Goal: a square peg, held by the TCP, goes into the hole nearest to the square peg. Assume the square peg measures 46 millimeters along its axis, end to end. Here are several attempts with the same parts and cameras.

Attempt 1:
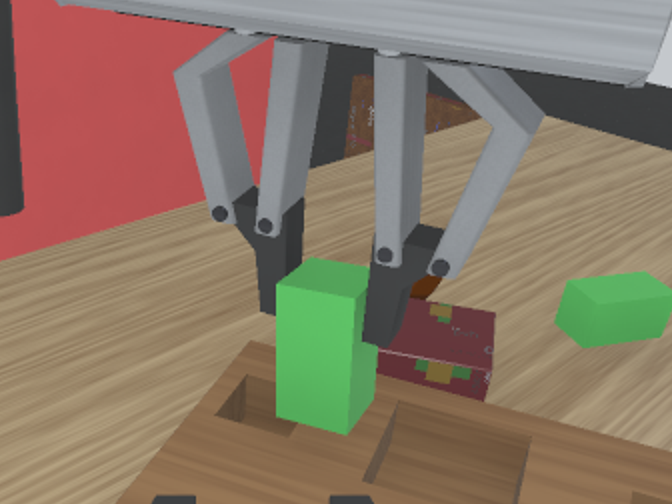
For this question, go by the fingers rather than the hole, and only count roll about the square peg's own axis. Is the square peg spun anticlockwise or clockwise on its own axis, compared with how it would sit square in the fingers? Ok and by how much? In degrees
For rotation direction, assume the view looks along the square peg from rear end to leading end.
0°
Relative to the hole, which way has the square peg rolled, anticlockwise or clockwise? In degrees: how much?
4° clockwise
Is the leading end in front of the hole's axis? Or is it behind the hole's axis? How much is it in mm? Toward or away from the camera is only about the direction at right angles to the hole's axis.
1.6 mm in front
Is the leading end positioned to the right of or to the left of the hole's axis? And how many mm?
19.6 mm right
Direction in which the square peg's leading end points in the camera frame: [0.01, 0.86, 0.51]

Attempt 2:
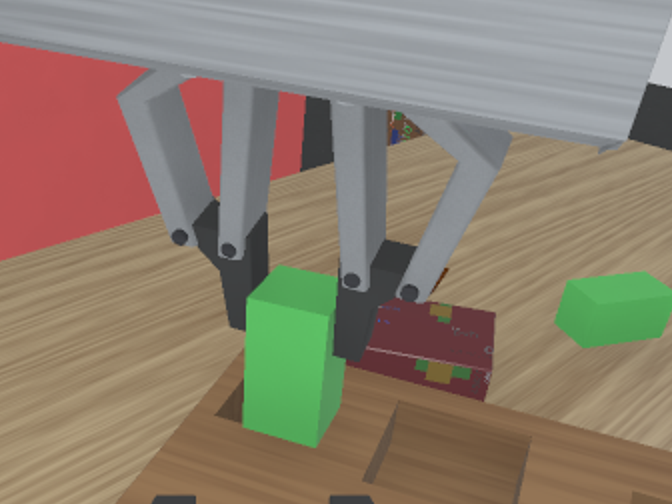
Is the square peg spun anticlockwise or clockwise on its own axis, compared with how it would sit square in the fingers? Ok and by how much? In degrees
0°
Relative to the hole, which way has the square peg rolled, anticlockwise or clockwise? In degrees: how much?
0°
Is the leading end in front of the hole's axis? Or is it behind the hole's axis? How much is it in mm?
7.3 mm in front
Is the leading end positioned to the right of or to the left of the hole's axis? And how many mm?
8.8 mm right
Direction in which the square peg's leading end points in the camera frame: [-0.04, 0.83, 0.56]

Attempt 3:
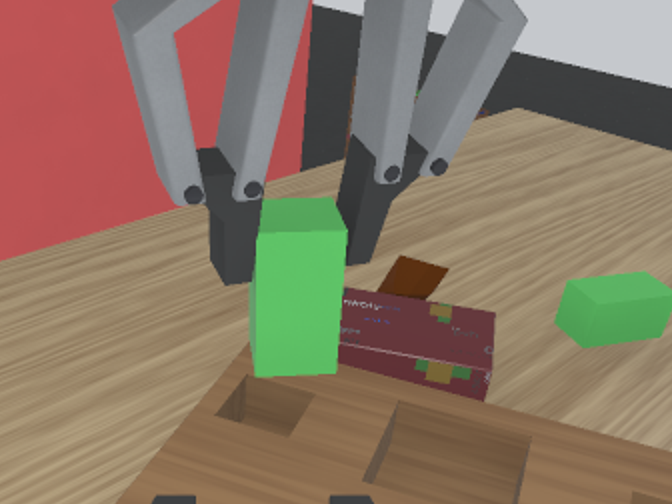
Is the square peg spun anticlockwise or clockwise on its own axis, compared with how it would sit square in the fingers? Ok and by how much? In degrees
18° clockwise
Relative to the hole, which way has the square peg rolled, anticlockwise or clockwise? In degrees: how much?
28° anticlockwise
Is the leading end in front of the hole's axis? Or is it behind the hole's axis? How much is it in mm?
2.1 mm in front
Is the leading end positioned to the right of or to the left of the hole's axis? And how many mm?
6.7 mm right
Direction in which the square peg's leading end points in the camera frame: [-0.01, 0.82, 0.57]

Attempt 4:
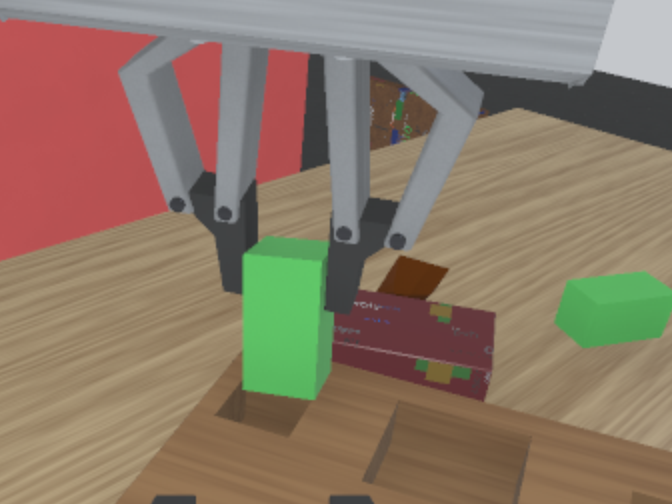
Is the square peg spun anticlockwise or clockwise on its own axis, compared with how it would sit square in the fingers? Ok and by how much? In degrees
0°
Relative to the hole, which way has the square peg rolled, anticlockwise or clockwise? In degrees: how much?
6° anticlockwise
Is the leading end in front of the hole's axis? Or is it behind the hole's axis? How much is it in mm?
9.8 mm behind
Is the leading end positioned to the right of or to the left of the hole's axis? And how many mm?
6.6 mm right
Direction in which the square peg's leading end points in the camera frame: [-0.02, 0.91, 0.42]

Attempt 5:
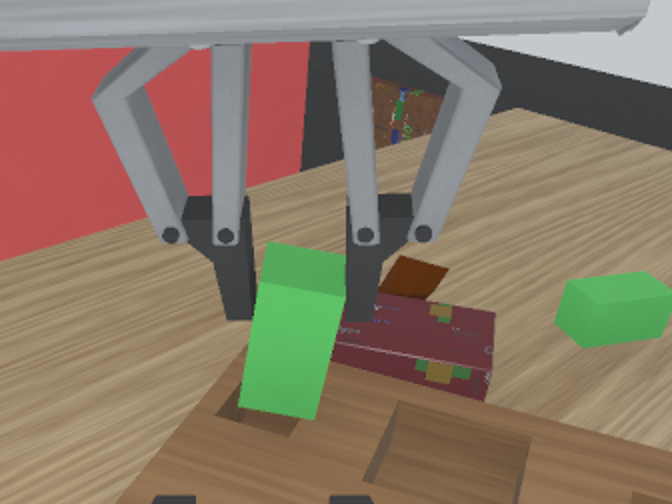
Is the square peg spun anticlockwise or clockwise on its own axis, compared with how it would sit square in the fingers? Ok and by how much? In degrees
0°
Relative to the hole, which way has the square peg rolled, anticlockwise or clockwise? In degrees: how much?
17° anticlockwise
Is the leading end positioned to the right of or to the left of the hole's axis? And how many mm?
3.9 mm right
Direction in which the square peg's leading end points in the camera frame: [-0.15, 0.77, 0.62]

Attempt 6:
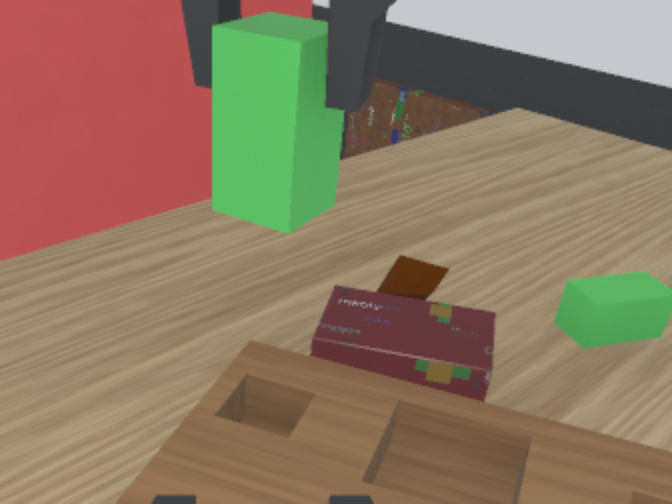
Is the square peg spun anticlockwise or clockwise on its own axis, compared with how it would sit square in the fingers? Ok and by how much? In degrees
10° clockwise
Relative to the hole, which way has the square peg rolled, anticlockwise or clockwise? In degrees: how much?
11° clockwise
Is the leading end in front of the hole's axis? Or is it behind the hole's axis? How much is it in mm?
2.2 mm in front
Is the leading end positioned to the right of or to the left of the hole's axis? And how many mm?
0.9 mm left
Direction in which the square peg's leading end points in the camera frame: [-0.04, 0.81, 0.59]

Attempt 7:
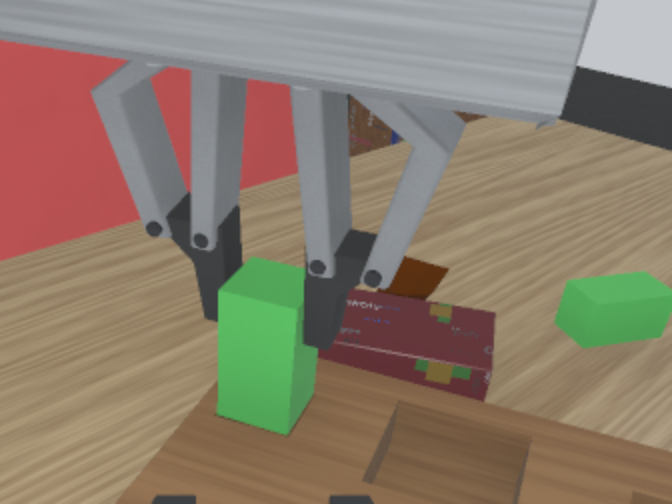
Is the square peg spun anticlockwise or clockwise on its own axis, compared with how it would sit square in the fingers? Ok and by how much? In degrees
0°
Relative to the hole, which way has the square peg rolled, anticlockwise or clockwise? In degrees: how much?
0°
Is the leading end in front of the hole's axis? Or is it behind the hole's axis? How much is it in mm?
0.0 mm
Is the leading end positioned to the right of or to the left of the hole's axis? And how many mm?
0.0 mm
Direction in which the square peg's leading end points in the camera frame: [-0.04, 0.81, 0.59]

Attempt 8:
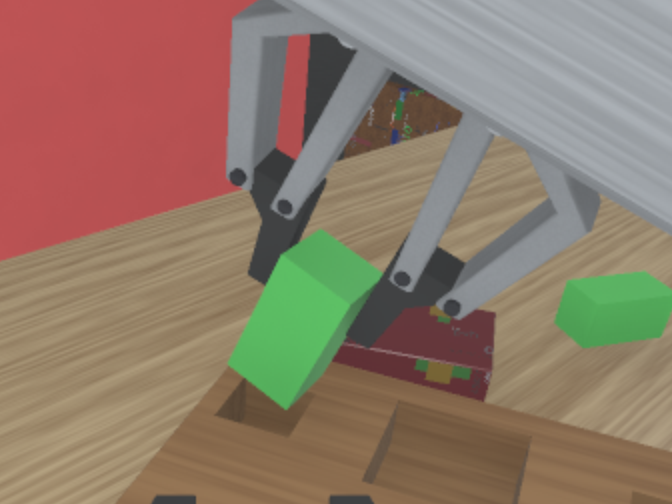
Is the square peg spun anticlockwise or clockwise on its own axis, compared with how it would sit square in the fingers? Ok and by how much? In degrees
9° clockwise
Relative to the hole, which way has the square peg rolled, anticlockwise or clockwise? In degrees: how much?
9° clockwise
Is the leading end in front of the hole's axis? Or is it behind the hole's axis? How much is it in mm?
5.9 mm behind
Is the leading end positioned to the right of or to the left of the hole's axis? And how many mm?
2.3 mm right
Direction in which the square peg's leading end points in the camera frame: [-0.36, 0.65, 0.66]
